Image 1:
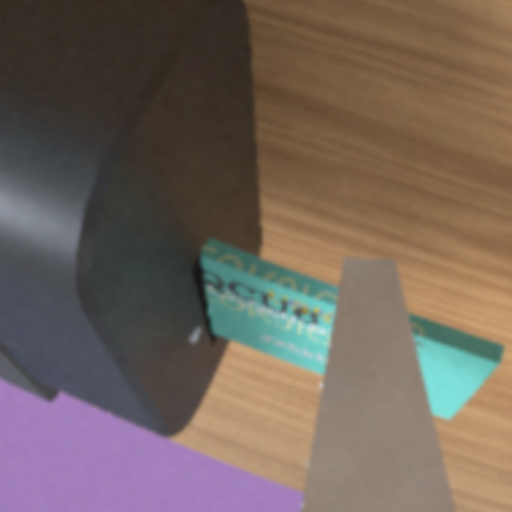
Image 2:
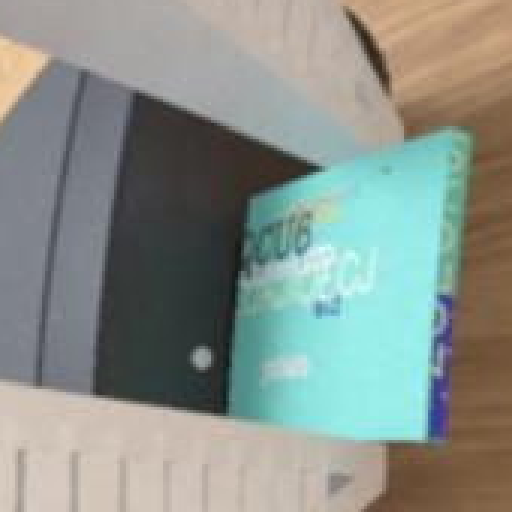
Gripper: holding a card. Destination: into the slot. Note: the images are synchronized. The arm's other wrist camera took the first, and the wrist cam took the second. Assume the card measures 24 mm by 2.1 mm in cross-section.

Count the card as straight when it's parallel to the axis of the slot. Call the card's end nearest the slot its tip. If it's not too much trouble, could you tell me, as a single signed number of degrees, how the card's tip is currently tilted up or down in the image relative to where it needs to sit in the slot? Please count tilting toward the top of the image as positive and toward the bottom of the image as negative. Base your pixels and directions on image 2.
+2°

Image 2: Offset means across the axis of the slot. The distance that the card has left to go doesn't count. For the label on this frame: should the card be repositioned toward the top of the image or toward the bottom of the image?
Bottom

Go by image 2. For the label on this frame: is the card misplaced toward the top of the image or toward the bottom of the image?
Top
